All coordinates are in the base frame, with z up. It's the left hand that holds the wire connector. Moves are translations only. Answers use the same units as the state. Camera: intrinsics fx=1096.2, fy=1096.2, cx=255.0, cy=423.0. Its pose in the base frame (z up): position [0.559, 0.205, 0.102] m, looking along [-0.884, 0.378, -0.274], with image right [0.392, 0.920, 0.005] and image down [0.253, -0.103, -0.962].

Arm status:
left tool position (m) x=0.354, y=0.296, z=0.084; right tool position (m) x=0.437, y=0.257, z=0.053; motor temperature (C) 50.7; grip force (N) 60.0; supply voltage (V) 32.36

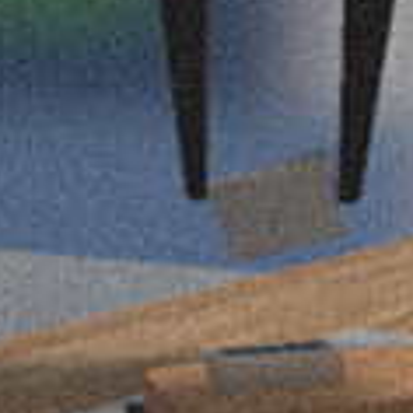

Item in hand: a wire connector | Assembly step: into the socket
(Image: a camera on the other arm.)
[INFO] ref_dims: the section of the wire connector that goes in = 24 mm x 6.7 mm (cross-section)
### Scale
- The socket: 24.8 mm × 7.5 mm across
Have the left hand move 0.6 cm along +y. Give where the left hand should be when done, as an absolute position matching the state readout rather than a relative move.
x=0.354, y=0.302, z=0.084
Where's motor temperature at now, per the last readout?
50.7 C
